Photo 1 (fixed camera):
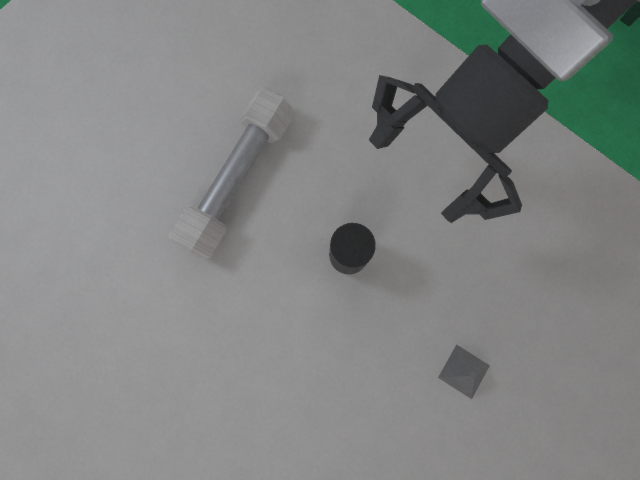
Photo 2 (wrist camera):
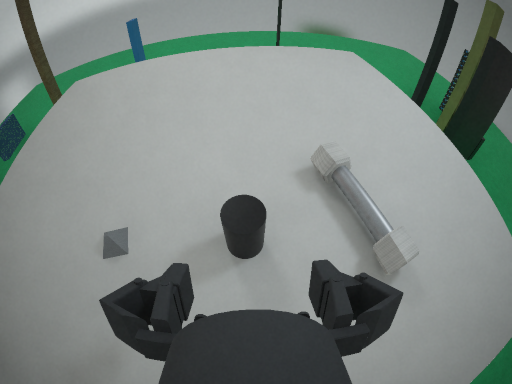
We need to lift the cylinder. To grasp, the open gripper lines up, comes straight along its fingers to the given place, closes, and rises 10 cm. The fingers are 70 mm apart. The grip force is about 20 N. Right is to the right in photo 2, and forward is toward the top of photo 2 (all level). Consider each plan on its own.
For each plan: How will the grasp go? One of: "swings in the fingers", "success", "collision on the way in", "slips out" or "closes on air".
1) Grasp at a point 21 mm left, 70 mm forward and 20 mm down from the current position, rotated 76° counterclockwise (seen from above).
closes on air
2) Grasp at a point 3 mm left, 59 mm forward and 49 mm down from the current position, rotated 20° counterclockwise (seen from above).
success
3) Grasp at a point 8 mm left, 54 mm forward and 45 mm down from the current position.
success
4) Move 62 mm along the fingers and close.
slips out
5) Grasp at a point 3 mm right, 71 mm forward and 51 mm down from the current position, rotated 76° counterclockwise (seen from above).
success
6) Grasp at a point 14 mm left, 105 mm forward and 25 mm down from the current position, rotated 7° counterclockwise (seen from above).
closes on air
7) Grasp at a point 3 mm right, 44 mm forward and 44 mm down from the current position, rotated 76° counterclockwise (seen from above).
collision on the way in
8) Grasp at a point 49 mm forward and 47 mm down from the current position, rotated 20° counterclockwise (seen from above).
slips out
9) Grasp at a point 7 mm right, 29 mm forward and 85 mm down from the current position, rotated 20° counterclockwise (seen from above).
collision on the way in
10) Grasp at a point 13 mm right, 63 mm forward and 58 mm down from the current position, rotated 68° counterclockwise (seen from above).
slips out
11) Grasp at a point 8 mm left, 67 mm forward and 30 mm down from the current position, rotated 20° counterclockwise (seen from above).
success
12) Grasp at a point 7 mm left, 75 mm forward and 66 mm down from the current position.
success
